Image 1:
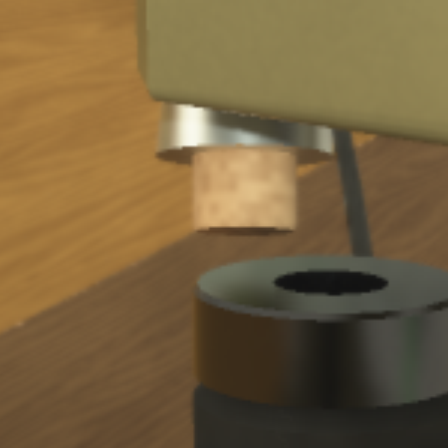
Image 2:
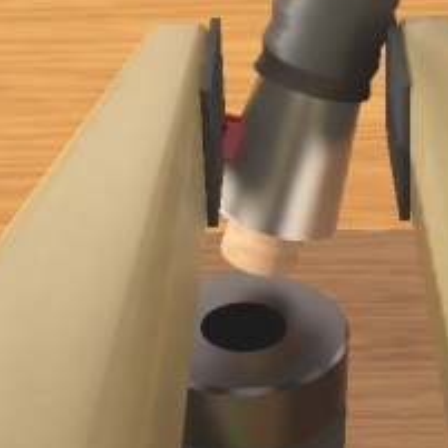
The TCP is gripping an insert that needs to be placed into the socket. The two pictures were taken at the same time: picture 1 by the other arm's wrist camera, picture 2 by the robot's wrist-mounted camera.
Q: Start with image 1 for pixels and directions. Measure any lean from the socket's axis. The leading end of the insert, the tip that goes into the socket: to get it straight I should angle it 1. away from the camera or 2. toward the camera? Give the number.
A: 1
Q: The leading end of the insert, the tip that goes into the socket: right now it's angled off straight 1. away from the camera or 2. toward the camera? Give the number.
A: 2
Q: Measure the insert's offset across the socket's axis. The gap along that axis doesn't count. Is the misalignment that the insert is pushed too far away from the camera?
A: Yes
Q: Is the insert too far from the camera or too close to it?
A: Too far from the camera, by 3.4 mm.
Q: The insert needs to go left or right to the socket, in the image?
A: Right
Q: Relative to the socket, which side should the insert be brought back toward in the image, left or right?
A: Right
